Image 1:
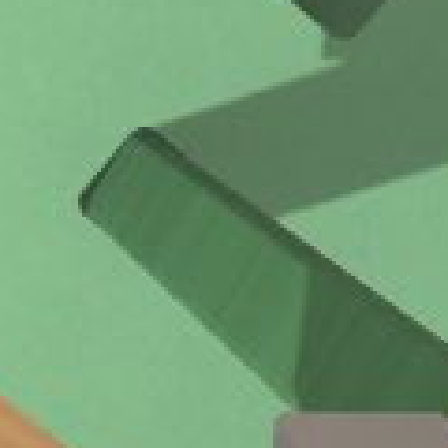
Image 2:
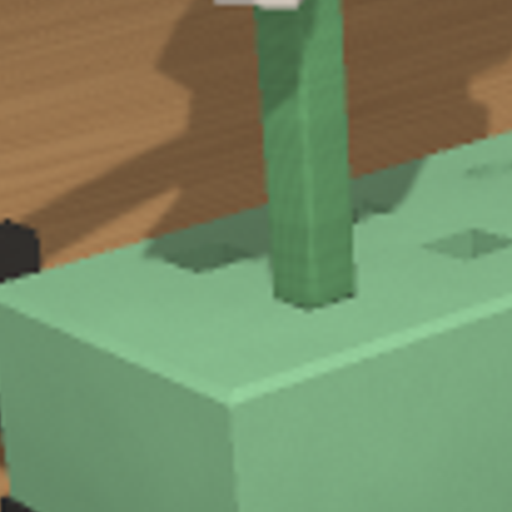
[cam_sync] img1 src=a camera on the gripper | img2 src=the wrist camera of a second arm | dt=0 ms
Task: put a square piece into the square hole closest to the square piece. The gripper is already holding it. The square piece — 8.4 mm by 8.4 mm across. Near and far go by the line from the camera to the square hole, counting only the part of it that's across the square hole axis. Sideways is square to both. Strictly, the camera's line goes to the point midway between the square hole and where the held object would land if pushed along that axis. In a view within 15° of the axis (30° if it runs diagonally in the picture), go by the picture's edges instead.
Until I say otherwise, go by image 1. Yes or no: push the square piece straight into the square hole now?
No. Turn the square piece 9° clockwise, as seen from its tail end. Then guide it straight in.
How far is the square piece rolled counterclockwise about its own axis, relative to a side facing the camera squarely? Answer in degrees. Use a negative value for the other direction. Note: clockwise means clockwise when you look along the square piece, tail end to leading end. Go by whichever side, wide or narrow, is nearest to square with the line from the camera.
8
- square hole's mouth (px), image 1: [146, 195]
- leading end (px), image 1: [148, 194]
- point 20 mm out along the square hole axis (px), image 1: [290, 314]
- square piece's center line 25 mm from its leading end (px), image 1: [341, 352]
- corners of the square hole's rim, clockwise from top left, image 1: [142, 121], [219, 185], [151, 268], [73, 204]
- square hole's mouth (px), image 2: [315, 294]
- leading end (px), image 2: [314, 293]
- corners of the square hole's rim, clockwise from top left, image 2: [268, 296], [321, 279], [362, 293], [309, 310]
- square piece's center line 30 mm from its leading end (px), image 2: [301, 68]
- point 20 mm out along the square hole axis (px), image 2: [306, 147]
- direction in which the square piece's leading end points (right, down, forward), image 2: [0.12, 0.87, 0.47]
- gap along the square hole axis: 0 mm
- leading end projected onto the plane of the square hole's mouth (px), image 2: [314, 294]
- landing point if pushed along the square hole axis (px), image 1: [147, 193]
